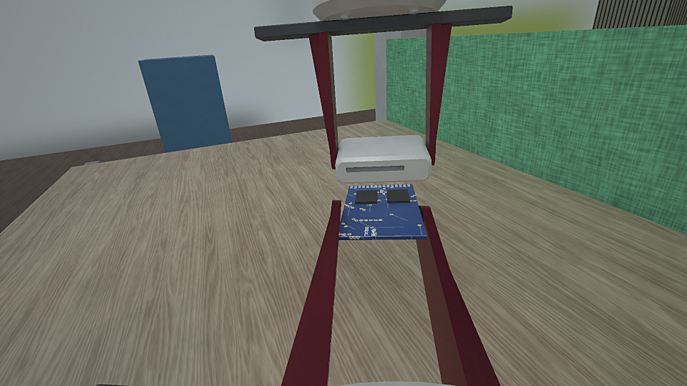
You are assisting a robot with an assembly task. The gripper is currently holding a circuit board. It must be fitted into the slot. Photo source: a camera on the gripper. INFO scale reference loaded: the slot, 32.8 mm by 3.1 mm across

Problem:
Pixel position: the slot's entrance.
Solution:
x=375, y=169

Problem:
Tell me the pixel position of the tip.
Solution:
x=380, y=186

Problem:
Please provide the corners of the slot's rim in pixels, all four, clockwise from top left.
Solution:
x=345, y=167, x=404, y=165, x=404, y=170, x=346, y=172

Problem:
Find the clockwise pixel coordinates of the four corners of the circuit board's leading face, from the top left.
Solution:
x=349, y=185, x=412, y=183, x=412, y=186, x=349, y=188

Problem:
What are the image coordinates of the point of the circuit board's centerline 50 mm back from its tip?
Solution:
x=381, y=233

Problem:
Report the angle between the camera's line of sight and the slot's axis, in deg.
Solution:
25°

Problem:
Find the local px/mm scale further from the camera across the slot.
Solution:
1.6

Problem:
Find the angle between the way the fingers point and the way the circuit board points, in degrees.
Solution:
15°

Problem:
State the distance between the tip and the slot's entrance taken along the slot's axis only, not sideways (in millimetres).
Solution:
23 mm

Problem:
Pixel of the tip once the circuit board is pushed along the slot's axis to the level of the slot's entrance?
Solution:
x=379, y=167

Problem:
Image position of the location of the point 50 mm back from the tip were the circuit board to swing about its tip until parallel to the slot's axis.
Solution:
x=384, y=249

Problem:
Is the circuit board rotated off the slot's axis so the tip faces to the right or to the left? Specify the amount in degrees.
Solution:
right, 1°

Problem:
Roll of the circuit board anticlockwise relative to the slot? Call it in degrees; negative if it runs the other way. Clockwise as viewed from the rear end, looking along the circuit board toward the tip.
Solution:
0

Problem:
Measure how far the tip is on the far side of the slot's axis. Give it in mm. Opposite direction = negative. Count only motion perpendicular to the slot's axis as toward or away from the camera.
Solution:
-1

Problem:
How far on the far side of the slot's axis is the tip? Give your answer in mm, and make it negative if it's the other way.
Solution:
-1

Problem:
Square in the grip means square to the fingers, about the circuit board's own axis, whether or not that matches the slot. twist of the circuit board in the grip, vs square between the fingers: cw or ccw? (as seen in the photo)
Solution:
ccw

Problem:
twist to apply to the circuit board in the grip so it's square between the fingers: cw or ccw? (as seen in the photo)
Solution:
cw

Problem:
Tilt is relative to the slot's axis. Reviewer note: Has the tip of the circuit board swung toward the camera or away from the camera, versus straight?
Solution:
The tip has swung 8° away from the camera.
